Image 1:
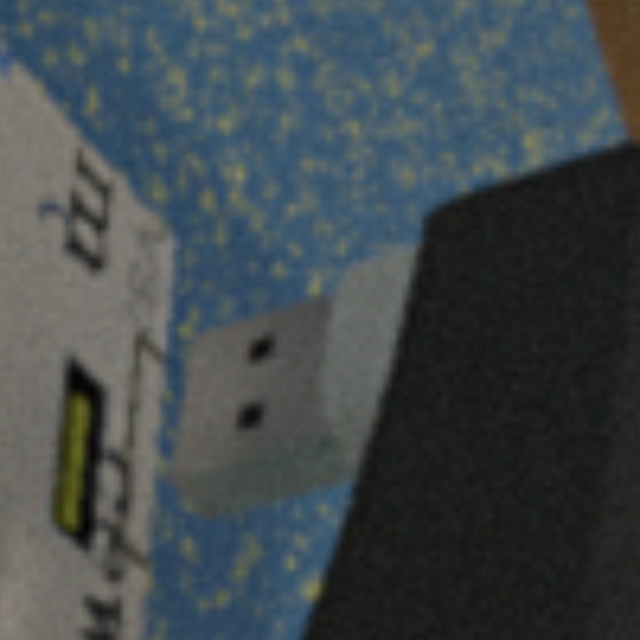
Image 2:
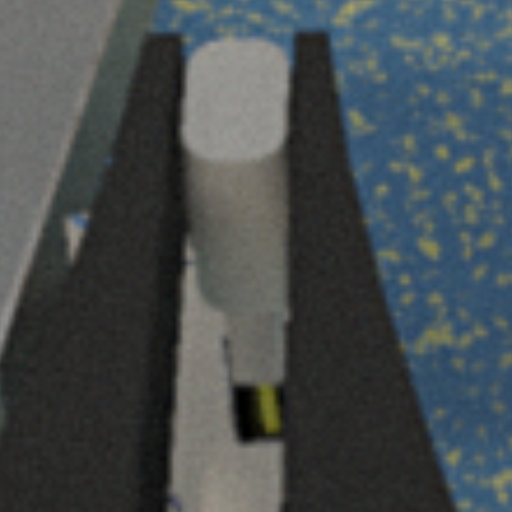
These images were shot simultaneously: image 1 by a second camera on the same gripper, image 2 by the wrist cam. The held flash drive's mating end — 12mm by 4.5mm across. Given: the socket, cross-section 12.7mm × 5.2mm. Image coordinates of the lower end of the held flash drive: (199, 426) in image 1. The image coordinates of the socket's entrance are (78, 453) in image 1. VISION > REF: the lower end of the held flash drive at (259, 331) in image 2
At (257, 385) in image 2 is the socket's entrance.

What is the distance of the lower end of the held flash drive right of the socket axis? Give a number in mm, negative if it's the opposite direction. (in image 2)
0
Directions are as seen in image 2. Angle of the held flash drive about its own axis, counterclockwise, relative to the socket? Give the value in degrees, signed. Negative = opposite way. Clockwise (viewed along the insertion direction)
-9
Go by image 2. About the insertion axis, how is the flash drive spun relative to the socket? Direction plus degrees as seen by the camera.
CW 9°
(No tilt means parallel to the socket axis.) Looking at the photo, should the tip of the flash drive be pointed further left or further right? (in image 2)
It should be pointed further left.
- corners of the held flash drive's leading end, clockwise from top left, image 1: (193, 332), (231, 375), (204, 523), (164, 481)
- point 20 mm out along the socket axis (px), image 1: (357, 389)
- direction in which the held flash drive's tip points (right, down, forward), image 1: [-0.92, 0.27, 0.27]
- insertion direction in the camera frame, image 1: [-0.95, 0.23, 0.21]
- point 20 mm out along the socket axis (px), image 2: (261, 255)
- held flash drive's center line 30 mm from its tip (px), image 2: (237, 108)
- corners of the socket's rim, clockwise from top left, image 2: (223, 334), (275, 330), (292, 438), (238, 443)
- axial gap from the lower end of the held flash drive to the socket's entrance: 9 mm
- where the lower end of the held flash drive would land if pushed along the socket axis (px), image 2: (257, 385)
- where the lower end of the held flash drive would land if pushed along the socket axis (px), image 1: (78, 454)
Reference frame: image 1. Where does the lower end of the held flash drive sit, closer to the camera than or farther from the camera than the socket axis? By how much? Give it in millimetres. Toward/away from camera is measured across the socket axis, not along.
0 mm
